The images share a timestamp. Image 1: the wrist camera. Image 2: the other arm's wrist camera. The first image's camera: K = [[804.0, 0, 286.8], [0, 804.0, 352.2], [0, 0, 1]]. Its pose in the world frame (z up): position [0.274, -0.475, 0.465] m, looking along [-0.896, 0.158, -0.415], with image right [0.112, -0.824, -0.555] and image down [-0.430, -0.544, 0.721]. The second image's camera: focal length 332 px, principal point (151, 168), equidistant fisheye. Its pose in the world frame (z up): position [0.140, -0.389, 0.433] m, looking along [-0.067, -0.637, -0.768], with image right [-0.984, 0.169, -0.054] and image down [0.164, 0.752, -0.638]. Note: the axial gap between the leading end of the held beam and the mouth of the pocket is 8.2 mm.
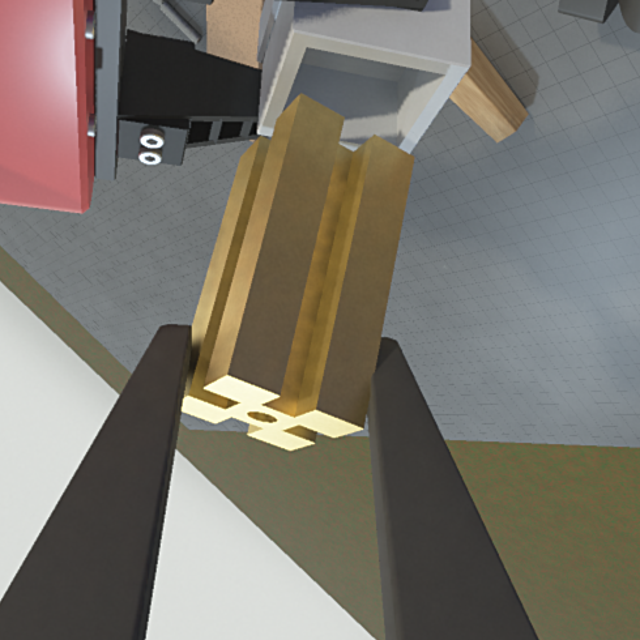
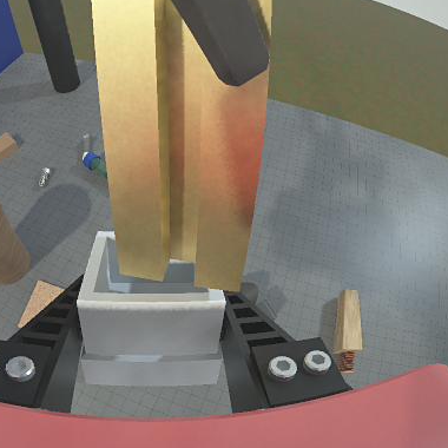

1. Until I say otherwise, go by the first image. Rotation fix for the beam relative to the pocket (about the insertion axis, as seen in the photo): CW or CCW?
CCW
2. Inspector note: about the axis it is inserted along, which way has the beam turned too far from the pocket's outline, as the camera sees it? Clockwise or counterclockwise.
clockwise
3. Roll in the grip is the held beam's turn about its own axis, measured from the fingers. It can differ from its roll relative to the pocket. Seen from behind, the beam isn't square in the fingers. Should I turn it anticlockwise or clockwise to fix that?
anticlockwise
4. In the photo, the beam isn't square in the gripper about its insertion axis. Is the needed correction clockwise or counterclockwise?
Counterclockwise
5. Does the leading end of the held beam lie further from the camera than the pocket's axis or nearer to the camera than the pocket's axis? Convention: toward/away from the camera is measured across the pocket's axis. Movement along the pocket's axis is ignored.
Further
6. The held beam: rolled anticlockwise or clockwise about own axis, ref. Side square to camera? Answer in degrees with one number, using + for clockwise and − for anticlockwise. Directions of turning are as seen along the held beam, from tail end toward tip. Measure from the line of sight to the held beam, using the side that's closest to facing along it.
+23
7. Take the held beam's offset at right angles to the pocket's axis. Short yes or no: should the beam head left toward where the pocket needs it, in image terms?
No
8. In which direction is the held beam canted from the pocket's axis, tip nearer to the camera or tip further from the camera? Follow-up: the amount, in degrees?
Further, 5 degrees
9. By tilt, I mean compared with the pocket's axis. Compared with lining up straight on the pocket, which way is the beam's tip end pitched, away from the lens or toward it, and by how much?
Away from the lens, 5°
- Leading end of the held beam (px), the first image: (324, 156)
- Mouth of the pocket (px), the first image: (355, 103)
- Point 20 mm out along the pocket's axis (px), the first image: (352, 182)
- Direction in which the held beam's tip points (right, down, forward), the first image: [0.21, -0.90, 0.37]
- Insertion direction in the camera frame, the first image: [0.06, -0.95, 0.31]
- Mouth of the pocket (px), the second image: (151, 261)
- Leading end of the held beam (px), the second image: (189, 245)
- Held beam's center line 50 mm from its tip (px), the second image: (192, 58)
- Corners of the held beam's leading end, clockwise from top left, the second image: (151, 208), (245, 219), (239, 292), (119, 273)
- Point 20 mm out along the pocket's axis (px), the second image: (151, 200)
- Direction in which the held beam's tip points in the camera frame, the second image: [0.04, 0.88, 0.46]
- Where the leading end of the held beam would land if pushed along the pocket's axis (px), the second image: (187, 268)
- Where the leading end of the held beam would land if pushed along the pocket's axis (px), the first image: (325, 126)
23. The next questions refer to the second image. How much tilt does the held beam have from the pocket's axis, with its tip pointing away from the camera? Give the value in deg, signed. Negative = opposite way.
+10
